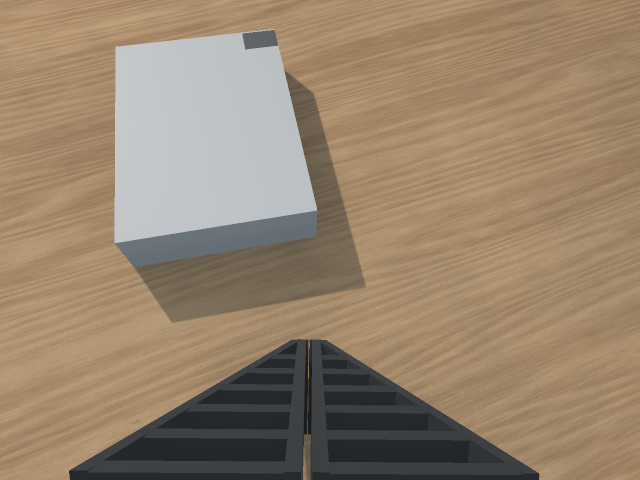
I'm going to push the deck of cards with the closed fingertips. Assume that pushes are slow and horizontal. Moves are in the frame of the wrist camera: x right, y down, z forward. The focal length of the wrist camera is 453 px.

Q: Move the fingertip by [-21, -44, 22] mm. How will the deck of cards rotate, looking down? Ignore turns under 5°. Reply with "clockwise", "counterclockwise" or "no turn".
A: no turn

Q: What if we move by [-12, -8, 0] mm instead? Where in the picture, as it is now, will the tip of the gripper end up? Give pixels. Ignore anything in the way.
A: [265, 327]

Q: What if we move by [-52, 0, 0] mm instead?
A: [123, 354]
